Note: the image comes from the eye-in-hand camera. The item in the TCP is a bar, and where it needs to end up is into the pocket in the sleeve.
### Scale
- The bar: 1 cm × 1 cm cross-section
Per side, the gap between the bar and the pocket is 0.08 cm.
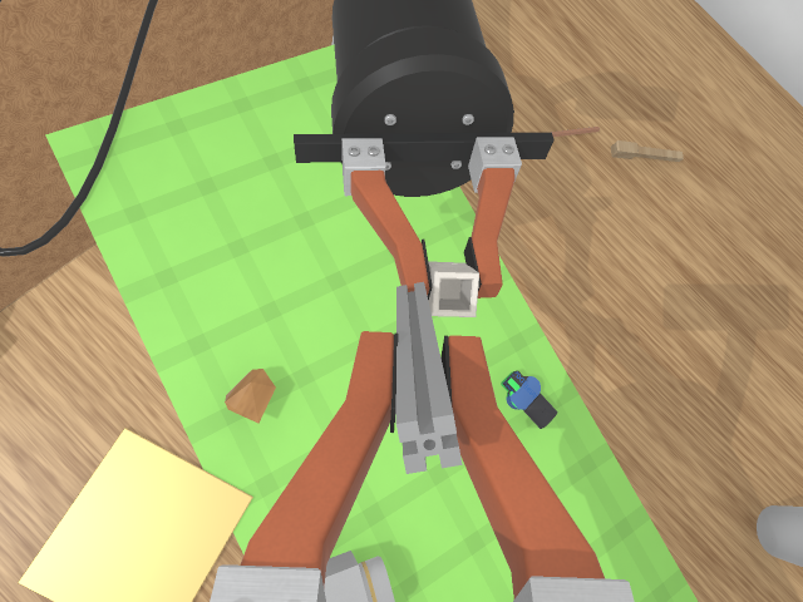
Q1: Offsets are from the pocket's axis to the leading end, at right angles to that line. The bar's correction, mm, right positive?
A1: 15.9 mm

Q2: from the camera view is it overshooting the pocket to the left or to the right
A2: to the left

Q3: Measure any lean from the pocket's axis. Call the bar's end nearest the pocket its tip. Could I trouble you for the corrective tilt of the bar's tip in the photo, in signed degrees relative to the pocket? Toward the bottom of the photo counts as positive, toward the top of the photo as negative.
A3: +3°

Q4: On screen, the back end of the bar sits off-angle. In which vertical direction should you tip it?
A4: Up

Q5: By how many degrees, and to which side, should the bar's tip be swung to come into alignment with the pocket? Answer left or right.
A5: 4 degrees, left

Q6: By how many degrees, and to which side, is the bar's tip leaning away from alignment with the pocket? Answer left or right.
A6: 4 degrees, right

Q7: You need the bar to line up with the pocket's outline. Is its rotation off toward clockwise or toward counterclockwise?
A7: It's off toward counterclockwise.

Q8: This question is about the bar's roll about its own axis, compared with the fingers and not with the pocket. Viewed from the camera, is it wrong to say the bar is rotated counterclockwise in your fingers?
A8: No

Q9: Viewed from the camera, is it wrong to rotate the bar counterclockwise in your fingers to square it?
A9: Yes

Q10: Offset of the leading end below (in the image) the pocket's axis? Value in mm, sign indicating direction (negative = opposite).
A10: 0.3

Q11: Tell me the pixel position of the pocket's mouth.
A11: [455, 295]

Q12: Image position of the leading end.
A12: [412, 297]

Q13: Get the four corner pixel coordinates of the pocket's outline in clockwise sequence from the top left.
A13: [441, 278], [472, 280], [470, 310], [439, 310]

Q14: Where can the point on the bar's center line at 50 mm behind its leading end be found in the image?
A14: [418, 345]

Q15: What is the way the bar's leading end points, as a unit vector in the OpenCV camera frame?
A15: [-0.01, -0.26, 0.96]

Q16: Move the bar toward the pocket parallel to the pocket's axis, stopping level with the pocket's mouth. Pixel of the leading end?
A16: [412, 296]
